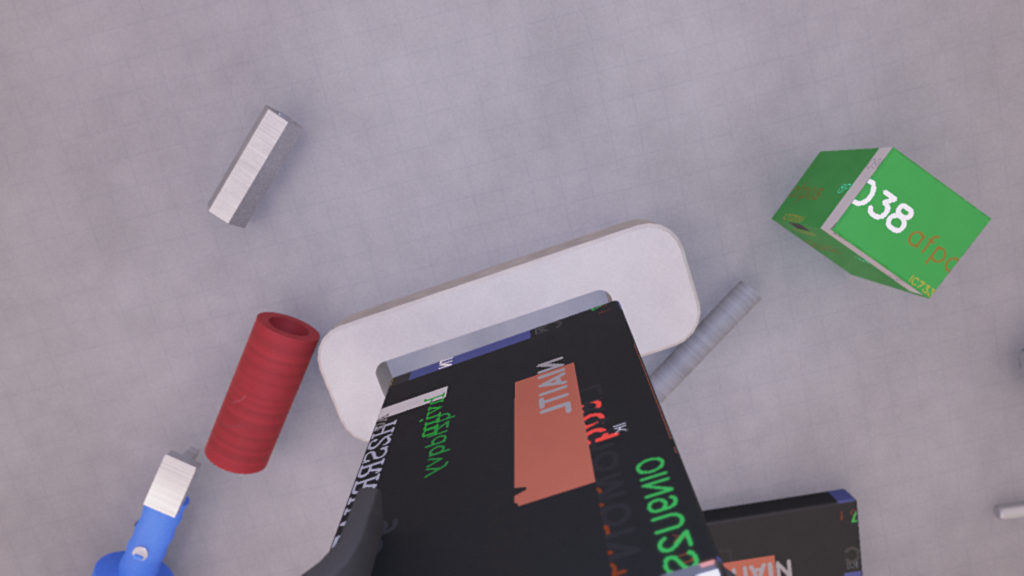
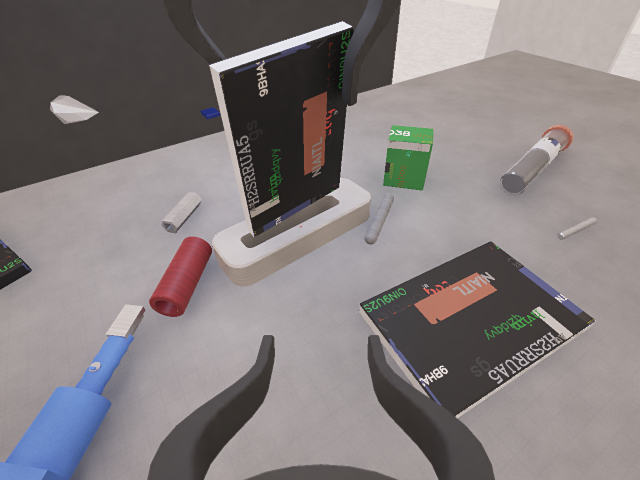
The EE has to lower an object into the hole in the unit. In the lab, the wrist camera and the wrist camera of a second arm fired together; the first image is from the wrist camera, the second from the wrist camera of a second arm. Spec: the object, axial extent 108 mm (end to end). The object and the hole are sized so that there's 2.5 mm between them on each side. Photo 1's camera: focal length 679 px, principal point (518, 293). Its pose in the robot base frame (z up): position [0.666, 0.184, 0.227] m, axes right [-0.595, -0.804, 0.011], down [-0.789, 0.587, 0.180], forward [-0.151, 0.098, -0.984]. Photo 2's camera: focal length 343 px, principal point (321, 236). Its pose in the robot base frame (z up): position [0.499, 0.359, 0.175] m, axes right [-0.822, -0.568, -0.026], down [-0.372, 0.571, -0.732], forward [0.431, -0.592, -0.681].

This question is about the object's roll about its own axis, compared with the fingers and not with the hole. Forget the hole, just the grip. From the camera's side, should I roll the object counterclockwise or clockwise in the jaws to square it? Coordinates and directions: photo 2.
clockwise
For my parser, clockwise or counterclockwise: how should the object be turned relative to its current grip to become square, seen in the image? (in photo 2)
clockwise
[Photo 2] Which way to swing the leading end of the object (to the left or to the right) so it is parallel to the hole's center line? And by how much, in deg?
1.7° right
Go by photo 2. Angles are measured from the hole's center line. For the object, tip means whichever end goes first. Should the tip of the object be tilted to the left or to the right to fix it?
The tip should be tilted to the right.
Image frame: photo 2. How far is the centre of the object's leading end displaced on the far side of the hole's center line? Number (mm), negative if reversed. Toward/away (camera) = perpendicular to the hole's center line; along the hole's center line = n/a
2
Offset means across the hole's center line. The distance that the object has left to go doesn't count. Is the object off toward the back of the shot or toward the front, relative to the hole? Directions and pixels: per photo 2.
Toward the back
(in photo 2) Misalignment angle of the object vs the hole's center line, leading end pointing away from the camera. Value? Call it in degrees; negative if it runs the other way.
10.0
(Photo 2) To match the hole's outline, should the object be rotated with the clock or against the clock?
with
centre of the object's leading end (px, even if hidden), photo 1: (507, 351)
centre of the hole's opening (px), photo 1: (496, 347)
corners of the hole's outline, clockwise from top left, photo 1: (372, 365), (608, 286), (621, 328), (388, 406)
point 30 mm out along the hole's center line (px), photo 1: (494, 375)
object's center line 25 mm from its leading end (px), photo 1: (506, 391)
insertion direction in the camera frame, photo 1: [-0.01, -0.18, 0.98]
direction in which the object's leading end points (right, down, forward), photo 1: [0.00, -0.35, 0.94]
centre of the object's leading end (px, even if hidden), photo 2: (296, 207)
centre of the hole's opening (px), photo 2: (292, 219)
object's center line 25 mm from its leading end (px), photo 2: (294, 181)
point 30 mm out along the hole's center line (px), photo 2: (288, 183)
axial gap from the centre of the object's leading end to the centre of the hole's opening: 9 mm
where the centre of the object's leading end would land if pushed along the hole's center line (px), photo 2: (297, 217)
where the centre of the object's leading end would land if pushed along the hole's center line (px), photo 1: (507, 344)
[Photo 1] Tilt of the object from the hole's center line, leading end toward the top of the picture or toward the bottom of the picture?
up
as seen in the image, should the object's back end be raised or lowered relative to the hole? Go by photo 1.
it should be raised.
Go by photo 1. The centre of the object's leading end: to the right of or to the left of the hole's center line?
right
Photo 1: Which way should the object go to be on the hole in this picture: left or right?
left
